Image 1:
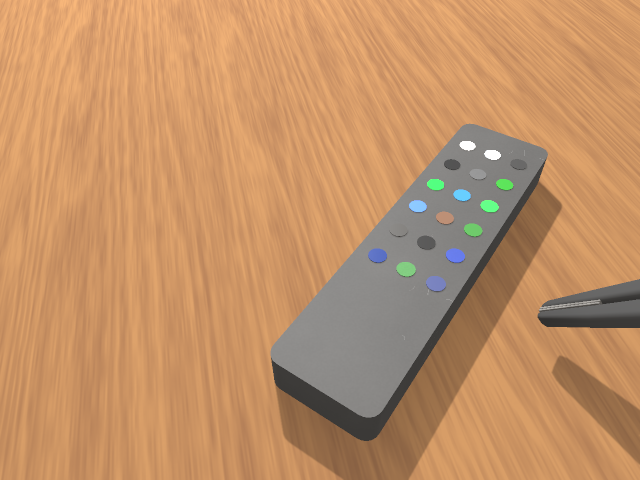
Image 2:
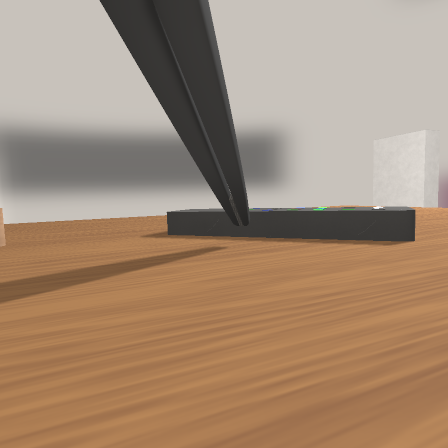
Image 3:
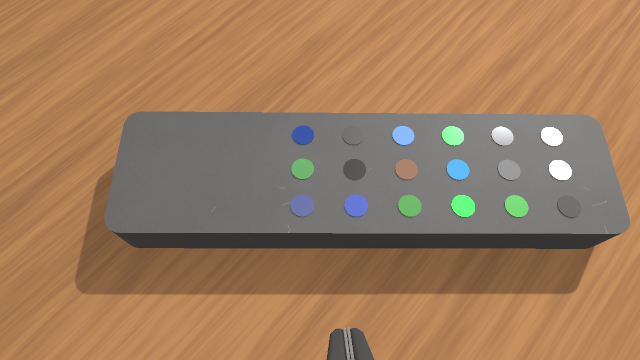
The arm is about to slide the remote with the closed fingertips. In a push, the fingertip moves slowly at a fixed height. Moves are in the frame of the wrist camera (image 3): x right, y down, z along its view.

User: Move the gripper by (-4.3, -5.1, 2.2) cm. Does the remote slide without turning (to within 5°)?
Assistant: No.

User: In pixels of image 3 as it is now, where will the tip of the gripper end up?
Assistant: (209, 152)

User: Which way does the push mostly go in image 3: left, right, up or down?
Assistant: up

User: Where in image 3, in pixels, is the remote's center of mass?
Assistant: (364, 180)
